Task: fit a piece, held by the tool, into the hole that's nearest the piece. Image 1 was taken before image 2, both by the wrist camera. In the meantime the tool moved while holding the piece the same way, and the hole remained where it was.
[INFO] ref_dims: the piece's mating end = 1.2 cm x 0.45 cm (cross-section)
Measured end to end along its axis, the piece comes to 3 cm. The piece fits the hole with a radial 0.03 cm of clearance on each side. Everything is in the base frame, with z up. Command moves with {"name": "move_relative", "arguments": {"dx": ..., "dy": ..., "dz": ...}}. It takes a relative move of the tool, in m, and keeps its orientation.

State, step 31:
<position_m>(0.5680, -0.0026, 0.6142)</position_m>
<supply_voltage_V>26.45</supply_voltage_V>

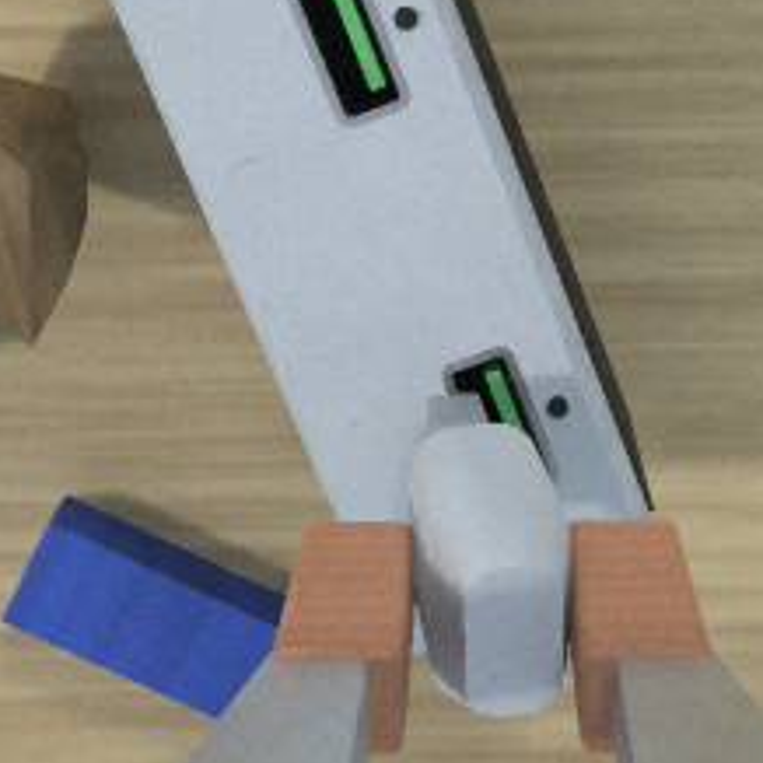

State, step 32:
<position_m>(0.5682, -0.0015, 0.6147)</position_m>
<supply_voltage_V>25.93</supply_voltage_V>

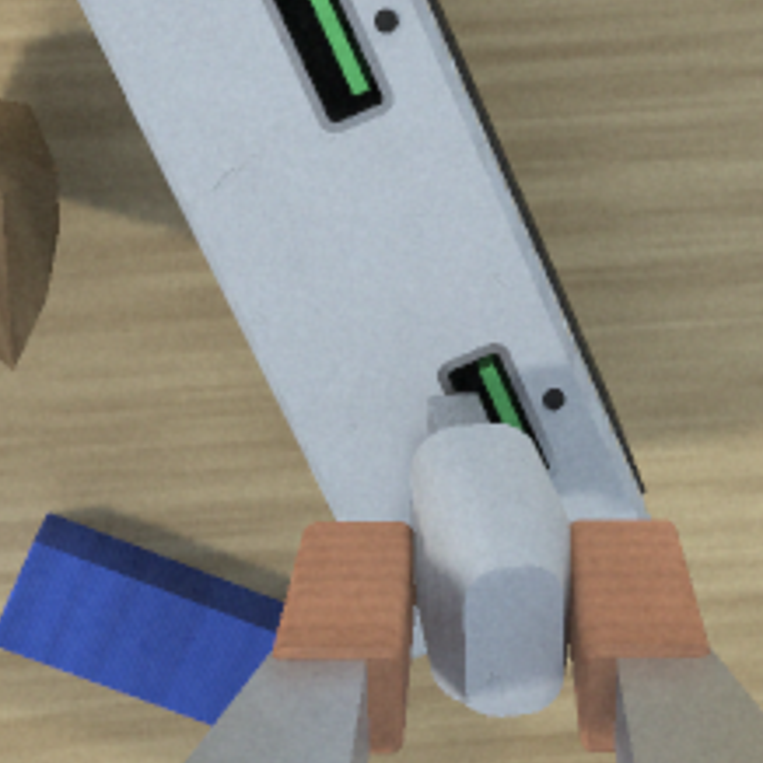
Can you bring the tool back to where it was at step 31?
{"name": "move_relative", "arguments": {"dx": -0.0002, "dy": -0.0011, "dz": -0.0005}}
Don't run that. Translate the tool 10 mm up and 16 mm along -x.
{"name": "move_relative", "arguments": {"dx": -0.0160, "dy": 0.0000, "dz": 0.0100}}
